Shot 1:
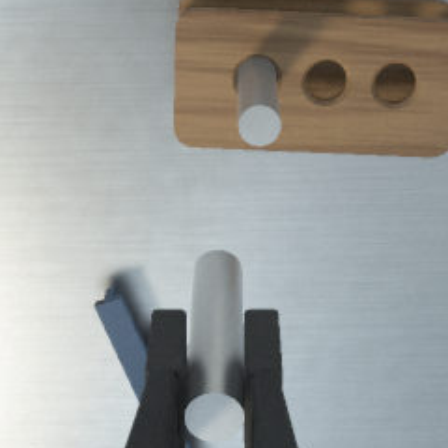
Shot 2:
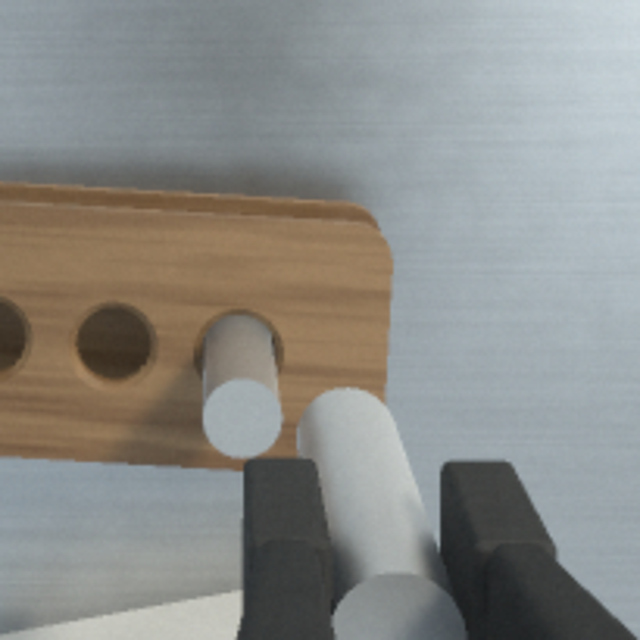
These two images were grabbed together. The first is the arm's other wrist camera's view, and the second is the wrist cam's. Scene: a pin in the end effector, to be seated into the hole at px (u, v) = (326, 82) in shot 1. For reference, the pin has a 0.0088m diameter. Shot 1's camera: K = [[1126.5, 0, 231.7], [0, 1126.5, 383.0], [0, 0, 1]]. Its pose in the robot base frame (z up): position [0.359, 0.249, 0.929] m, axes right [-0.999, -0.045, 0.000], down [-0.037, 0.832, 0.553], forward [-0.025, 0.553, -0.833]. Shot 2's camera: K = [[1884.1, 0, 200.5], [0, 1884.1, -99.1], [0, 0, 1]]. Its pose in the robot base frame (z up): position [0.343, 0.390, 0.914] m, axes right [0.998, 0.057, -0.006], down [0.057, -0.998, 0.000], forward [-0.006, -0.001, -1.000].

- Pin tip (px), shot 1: (217,271)
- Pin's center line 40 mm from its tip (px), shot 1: (214,397)
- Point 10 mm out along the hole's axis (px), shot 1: (329,96)
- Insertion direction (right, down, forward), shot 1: [0.00, -0.55, 0.83]
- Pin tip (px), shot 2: (346,438)
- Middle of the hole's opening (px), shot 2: (113,346)
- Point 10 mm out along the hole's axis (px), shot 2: (108,366)
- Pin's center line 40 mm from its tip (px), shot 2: (389,610)
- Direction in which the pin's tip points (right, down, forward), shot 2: [0.01, 0.00, 1.00]
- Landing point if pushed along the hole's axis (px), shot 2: (304,271)
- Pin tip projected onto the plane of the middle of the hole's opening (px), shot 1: (221,123)
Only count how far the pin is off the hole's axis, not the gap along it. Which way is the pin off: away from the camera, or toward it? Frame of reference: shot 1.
away
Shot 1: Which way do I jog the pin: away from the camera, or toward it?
toward
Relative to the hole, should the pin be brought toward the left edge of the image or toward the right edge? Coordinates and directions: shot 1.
It should be brought toward the right edge.
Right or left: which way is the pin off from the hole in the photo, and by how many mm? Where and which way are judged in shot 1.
Left, 25.1 mm
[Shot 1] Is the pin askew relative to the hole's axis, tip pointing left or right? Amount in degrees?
0°
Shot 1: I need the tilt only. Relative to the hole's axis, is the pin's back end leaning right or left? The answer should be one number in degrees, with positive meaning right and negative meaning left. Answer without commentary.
0
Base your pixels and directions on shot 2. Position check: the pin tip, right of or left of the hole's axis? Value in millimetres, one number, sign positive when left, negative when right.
-24.3
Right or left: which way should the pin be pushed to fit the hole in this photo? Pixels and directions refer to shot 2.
It should be pushed to the left.
